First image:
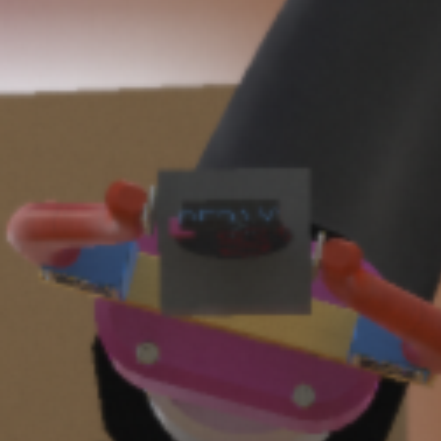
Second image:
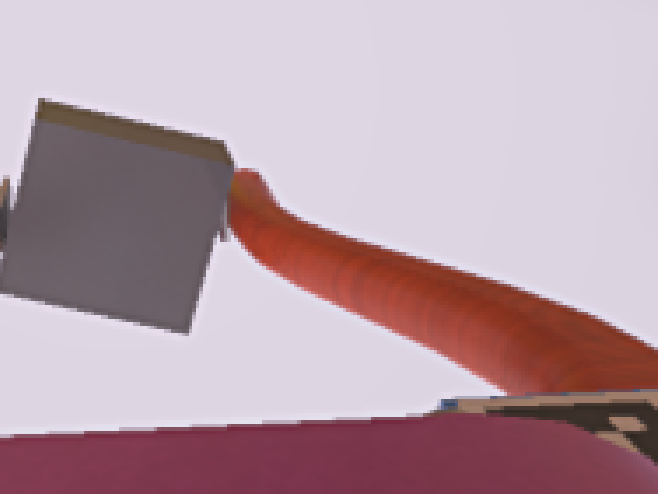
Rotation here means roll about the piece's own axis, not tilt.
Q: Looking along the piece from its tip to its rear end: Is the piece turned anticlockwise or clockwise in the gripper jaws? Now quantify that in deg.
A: 16° anticlockwise
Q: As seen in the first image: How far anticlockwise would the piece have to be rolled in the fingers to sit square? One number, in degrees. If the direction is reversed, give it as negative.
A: -16
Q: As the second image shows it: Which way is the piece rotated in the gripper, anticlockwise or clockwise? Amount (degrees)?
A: 16° clockwise
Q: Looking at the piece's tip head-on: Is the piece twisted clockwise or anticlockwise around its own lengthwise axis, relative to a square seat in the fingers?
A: Anticlockwise
